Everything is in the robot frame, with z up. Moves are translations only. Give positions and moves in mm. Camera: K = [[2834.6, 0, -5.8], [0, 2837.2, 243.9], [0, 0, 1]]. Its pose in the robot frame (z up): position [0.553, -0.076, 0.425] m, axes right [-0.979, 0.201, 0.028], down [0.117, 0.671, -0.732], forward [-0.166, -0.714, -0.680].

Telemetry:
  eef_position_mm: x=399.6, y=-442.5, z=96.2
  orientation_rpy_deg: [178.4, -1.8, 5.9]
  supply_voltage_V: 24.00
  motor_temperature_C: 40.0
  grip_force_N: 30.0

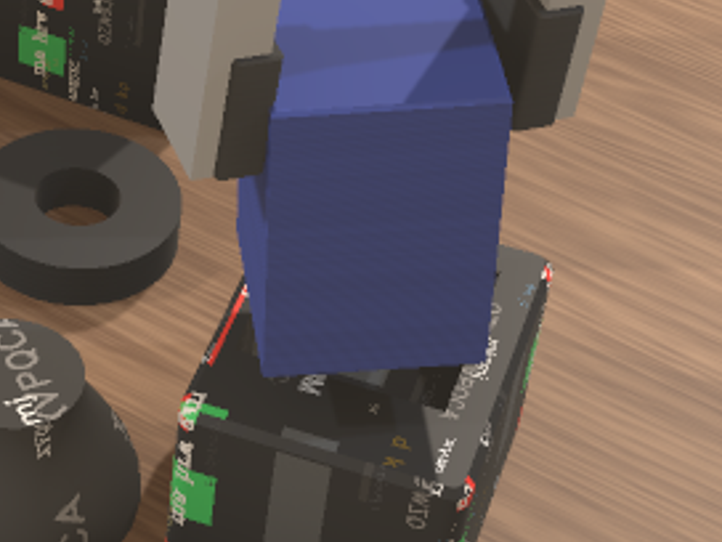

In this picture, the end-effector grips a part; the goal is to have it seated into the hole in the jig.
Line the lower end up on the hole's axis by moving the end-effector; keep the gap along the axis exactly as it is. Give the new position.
x=392.7, y=-451.9, z=96.2
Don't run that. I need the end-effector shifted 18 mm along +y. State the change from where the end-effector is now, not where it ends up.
x=0.0, y=18.0, z=0.0
